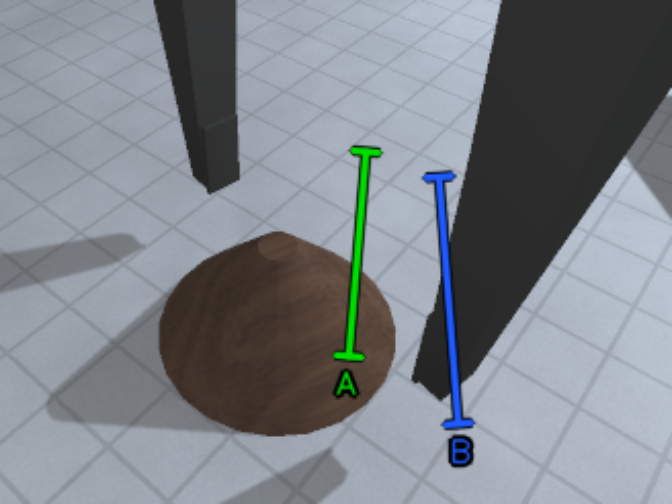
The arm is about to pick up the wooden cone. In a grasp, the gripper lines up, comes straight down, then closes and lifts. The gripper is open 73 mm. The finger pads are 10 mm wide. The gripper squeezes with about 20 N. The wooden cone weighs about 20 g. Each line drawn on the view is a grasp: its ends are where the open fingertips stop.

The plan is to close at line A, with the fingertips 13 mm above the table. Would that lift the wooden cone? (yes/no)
no
